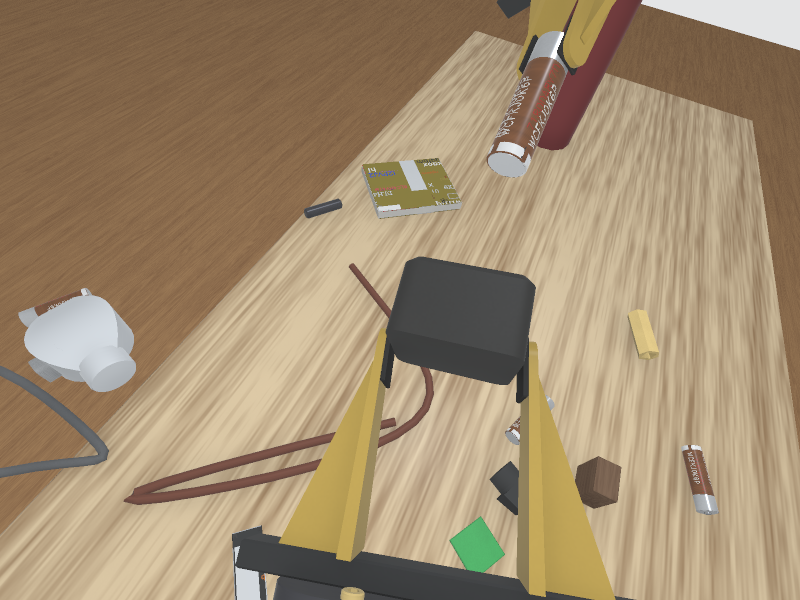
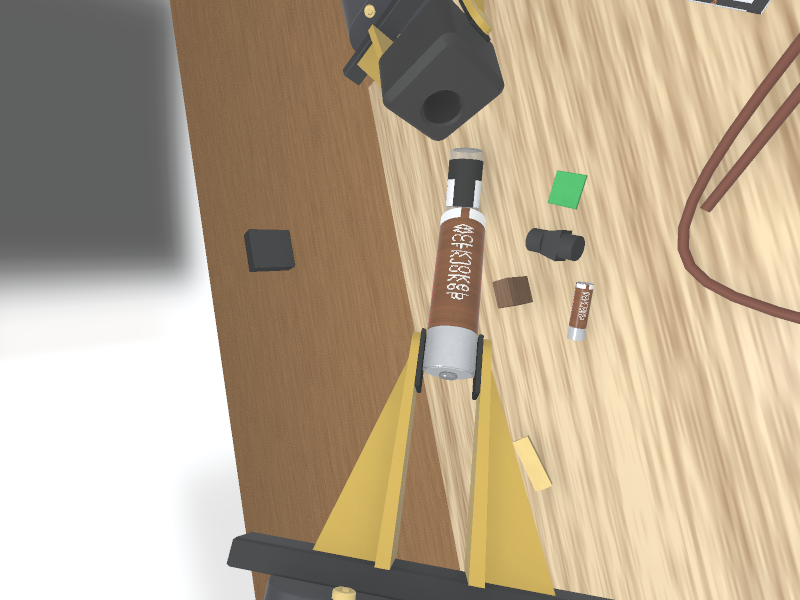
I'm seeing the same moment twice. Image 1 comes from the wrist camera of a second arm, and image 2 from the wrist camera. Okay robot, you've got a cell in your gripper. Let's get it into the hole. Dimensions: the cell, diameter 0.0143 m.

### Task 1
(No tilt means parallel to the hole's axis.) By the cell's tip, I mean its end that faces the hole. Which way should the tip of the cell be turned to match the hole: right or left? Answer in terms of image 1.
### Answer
Right

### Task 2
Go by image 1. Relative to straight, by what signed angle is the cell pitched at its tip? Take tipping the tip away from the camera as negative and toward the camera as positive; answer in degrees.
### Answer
-9°

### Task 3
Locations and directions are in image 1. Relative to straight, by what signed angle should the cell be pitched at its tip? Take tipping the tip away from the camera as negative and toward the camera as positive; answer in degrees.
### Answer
+9°
